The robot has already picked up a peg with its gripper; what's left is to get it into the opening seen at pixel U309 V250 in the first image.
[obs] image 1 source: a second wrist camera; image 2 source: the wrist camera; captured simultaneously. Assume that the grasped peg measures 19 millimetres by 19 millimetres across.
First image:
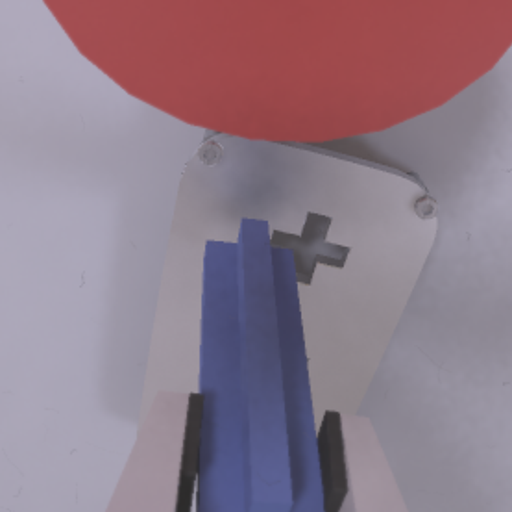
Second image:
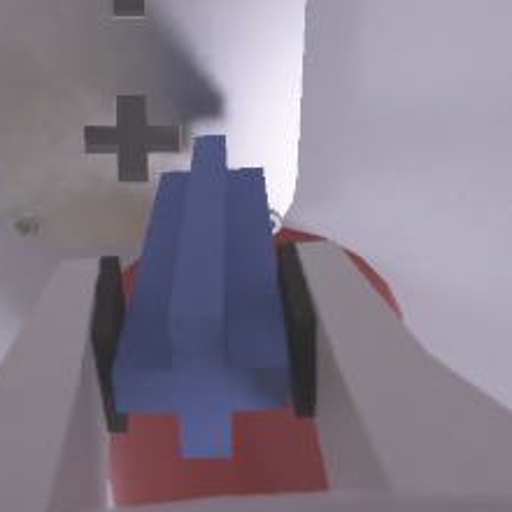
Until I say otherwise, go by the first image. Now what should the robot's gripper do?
Tilt the peg's rear end 2 deg left and 9 deg to the near side, pivoting on its tip. Twist it 4 deg clockwise, as seen from its rear end. Shift the peg 14.2 mm right and 7.2 mm to the far side. Then guide it straight in.
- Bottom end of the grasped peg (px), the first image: (247, 254)
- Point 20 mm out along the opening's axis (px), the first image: (314, 292)
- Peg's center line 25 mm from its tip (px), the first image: (251, 332)
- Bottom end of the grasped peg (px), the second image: (213, 183)
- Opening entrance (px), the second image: (131, 140)
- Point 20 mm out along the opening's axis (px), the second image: (127, 185)
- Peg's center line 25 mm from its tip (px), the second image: (210, 236)
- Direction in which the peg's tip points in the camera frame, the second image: [0.02, -0.19, 0.98]
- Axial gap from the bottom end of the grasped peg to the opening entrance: 14.4 mm
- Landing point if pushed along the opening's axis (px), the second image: (209, 151)
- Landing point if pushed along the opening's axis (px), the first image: (248, 226)
